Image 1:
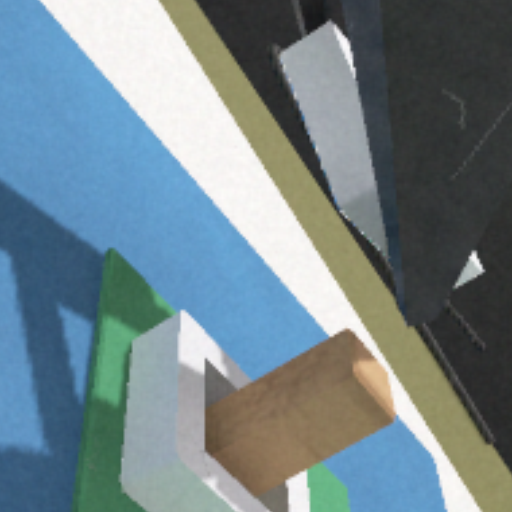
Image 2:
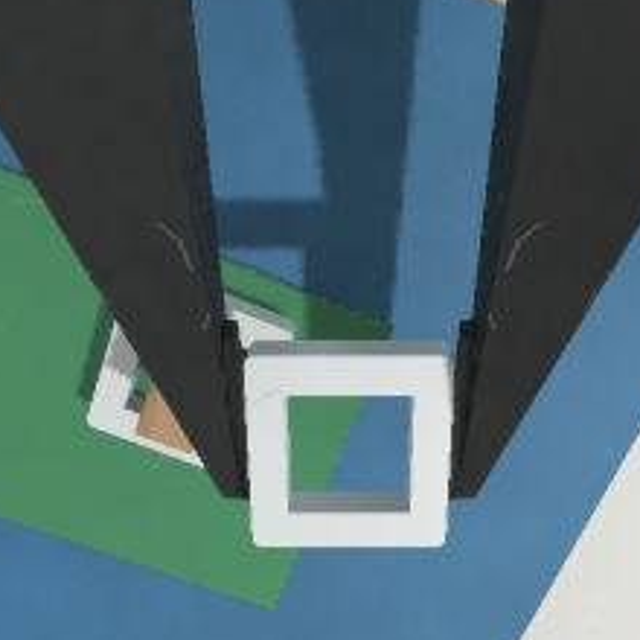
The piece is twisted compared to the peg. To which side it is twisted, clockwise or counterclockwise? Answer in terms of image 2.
Counterclockwise
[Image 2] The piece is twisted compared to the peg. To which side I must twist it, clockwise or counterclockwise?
Clockwise
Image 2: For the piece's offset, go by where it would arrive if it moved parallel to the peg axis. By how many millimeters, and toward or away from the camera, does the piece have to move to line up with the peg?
7 mm away from the camera.
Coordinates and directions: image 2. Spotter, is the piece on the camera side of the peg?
Yes
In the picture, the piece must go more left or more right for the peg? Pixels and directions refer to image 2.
More left
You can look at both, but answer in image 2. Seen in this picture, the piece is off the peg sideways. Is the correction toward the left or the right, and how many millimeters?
Toward the left, 29 mm
